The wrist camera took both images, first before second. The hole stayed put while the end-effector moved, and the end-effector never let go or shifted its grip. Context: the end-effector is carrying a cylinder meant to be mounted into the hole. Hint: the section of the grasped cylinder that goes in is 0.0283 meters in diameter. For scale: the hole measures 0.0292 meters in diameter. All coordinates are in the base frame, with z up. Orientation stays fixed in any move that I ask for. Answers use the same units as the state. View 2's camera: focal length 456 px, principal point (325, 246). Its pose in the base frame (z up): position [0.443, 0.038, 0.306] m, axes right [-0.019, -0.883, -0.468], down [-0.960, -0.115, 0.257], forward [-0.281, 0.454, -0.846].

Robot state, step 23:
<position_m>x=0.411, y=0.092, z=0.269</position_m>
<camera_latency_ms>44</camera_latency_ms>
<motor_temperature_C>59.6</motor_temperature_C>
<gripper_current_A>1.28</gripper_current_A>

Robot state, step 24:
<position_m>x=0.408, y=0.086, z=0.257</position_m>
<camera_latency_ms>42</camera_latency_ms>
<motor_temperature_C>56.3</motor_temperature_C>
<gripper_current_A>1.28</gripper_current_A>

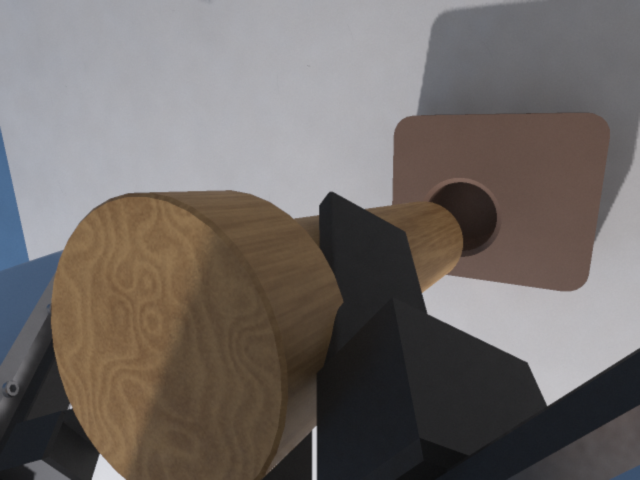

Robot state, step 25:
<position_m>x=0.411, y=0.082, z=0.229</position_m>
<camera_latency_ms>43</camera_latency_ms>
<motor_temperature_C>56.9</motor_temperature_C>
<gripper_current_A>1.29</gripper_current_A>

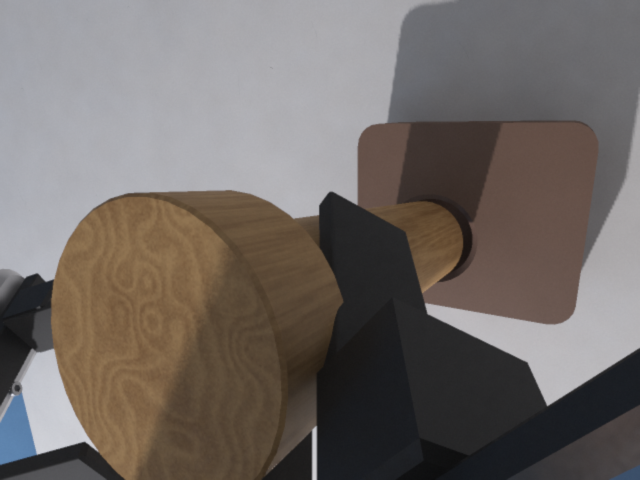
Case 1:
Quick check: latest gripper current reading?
1.29 A
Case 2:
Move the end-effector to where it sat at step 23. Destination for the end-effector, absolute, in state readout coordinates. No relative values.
x=0.411, y=0.092, z=0.269
